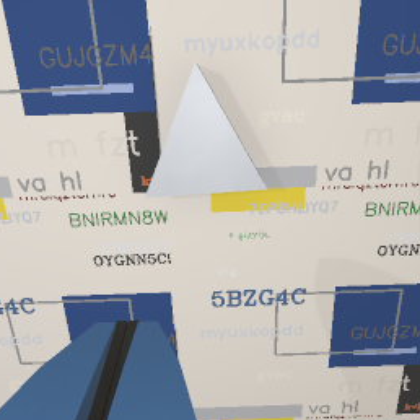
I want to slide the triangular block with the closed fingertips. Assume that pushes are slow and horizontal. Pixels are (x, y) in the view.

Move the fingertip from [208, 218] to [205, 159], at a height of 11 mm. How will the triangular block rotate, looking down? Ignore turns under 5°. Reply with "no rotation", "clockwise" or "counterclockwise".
no rotation
